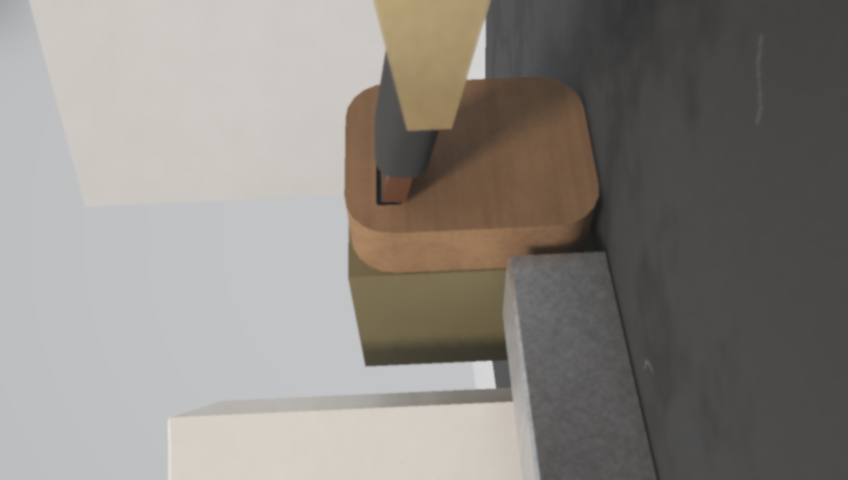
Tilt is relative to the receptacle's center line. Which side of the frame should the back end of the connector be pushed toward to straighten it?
Left
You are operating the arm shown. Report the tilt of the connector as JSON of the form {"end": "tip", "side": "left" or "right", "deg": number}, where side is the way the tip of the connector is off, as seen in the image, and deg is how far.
{"end": "tip", "side": "left", "deg": 9}
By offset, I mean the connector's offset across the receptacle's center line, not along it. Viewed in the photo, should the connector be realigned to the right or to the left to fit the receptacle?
Left
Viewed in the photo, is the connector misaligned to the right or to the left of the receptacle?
Right
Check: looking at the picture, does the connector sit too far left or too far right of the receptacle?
Too far right
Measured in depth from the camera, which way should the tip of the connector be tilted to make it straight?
Toward the camera
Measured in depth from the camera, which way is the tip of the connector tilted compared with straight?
Away from the camera
